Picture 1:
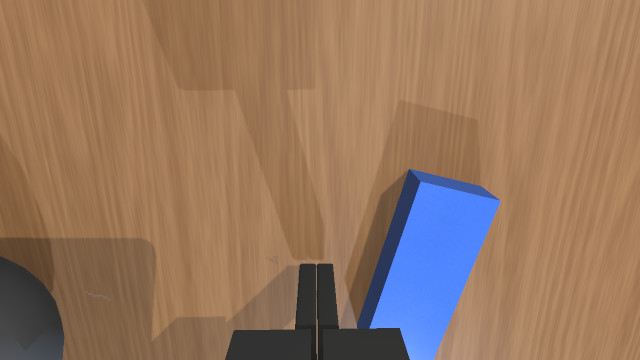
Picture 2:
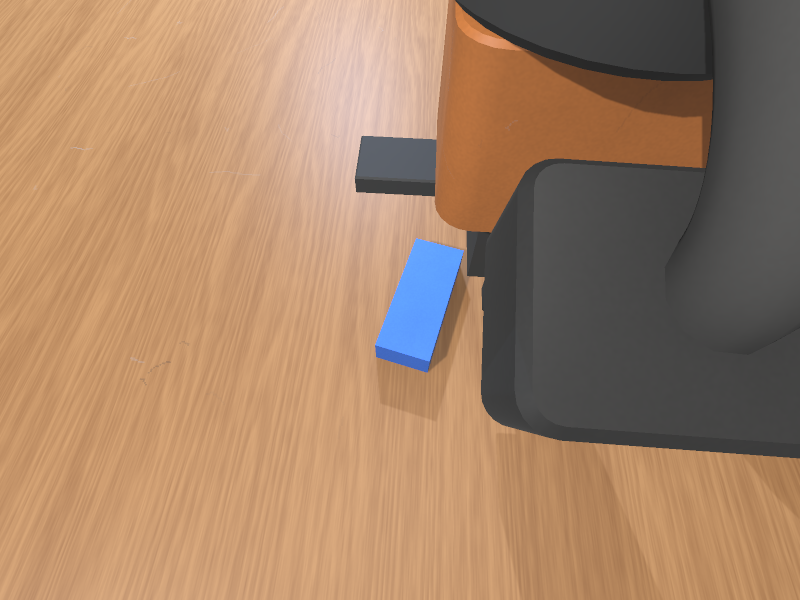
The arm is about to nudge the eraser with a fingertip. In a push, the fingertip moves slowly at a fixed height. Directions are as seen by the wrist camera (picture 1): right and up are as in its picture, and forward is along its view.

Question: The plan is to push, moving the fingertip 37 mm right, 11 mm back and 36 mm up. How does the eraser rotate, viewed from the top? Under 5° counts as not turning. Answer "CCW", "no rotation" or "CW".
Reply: CW

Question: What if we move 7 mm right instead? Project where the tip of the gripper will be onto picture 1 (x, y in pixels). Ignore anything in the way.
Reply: [340, 278]
